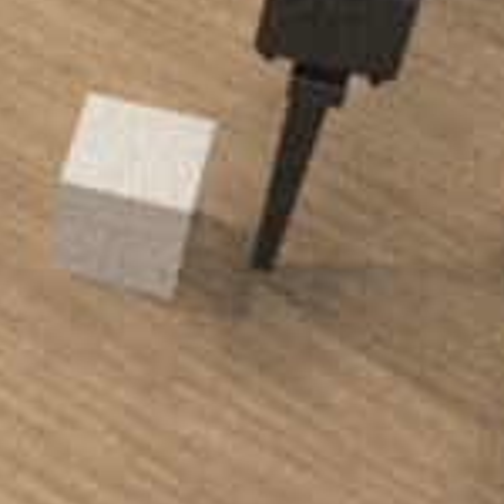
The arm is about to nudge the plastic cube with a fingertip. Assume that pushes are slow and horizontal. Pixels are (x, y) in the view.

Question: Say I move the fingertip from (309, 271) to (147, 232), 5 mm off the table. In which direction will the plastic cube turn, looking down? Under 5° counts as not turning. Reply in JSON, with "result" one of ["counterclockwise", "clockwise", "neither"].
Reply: {"result": "neither"}

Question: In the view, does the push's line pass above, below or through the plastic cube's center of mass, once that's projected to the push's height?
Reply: Through it

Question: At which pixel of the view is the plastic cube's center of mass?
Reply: (130, 195)

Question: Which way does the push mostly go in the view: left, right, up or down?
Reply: left
